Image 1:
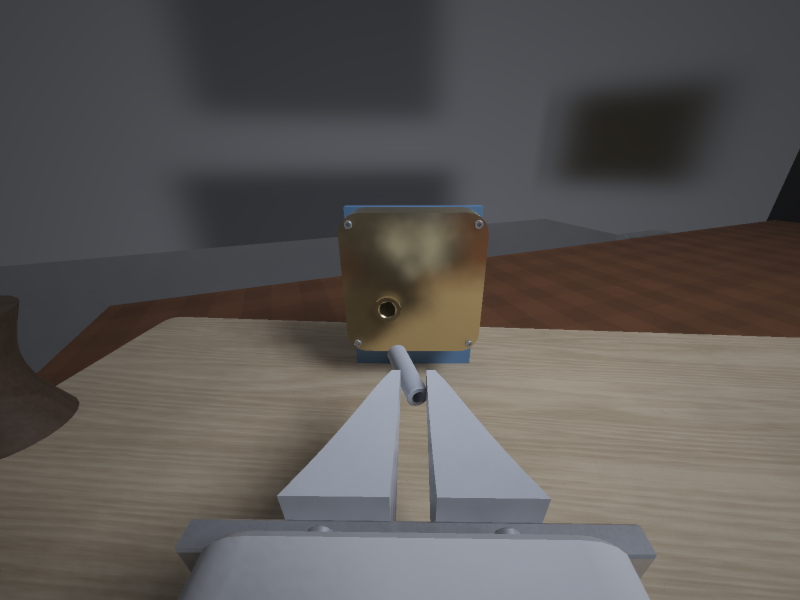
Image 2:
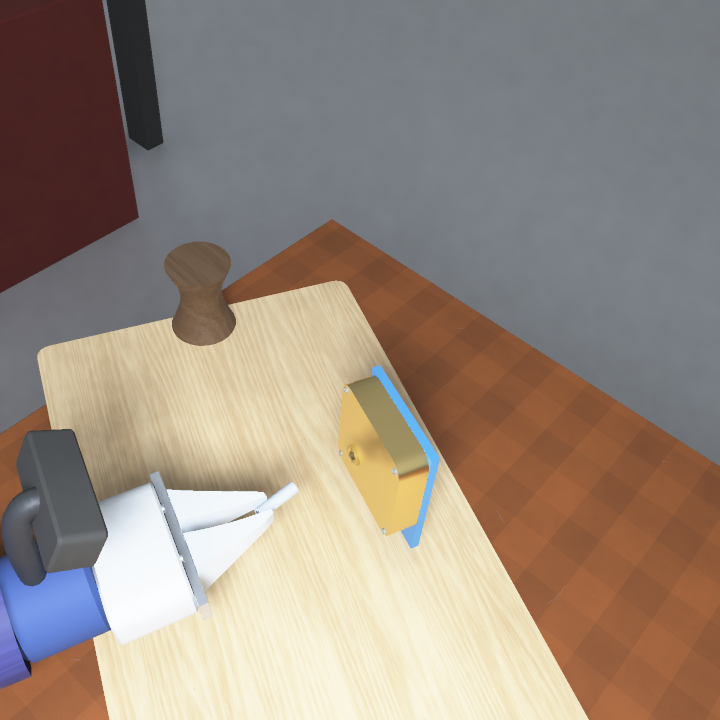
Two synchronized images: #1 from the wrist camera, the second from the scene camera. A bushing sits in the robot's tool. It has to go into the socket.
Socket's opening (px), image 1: (387, 310)
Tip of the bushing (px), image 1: (396, 353)
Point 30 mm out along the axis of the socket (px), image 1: (382, 338)
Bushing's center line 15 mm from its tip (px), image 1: (407, 374)
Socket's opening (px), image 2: (351, 456)
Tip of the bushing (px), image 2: (294, 487)
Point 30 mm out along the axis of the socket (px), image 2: (307, 471)
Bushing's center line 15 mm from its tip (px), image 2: (275, 501)
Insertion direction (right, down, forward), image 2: [0.90, -0.29, 0.34]
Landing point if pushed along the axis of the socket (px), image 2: (356, 464)
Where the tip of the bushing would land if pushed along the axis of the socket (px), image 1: (400, 309)

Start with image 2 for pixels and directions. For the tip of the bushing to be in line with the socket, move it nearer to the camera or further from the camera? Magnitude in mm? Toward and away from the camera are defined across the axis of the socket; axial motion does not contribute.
4.0 mm further

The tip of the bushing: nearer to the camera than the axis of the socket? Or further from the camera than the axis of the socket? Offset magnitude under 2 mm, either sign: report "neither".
Nearer

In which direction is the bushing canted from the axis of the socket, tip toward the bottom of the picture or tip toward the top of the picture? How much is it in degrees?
16° up

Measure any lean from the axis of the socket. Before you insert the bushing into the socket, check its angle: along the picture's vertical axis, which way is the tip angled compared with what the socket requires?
Up

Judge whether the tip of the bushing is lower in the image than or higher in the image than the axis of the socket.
Lower

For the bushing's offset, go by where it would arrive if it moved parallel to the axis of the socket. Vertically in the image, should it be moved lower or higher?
Higher

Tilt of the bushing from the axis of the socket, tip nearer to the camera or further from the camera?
Further
